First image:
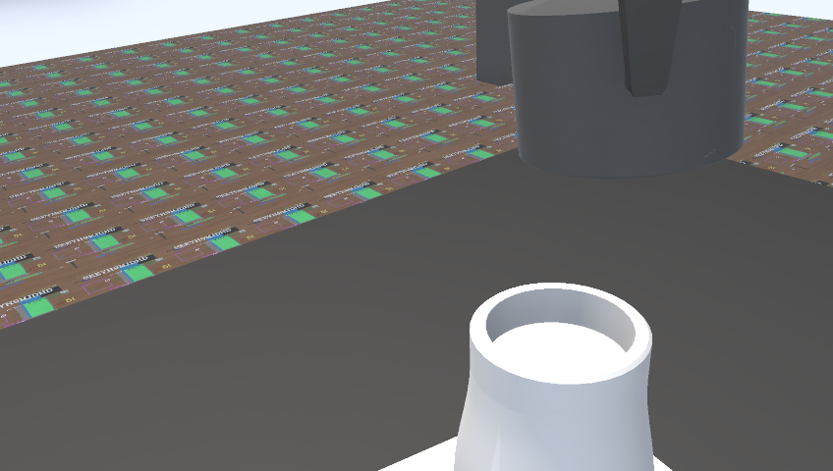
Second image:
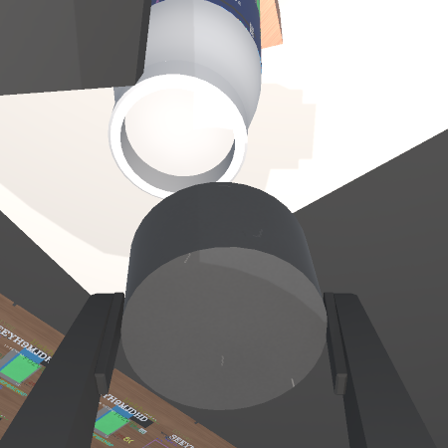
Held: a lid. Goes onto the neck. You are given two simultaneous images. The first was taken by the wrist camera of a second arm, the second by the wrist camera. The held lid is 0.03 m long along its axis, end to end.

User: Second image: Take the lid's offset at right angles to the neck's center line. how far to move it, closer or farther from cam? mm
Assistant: closer, 12.0 mm

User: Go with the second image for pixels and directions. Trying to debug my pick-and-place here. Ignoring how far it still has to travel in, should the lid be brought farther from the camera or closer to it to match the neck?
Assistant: Closer

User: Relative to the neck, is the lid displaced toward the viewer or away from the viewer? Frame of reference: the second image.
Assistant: Away from the viewer

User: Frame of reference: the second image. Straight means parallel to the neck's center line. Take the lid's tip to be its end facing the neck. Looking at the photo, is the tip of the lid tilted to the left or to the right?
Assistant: To the left.

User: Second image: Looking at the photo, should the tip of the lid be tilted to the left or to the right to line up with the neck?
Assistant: To the right.

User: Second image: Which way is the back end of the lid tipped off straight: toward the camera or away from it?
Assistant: The back end is tipped toward the camera.

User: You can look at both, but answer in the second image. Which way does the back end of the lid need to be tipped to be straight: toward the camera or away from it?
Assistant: The back end needs to be tipped away from the camera.

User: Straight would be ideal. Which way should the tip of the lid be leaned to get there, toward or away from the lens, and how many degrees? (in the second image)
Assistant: Toward the lens, 6°

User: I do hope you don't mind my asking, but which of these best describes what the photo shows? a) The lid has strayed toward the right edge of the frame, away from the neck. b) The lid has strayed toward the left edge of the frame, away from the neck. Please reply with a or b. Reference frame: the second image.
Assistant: a

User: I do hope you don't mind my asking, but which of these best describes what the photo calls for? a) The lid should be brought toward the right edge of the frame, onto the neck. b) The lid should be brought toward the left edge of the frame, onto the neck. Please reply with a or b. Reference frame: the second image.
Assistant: b

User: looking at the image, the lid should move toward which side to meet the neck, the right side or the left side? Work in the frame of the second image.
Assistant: the left side
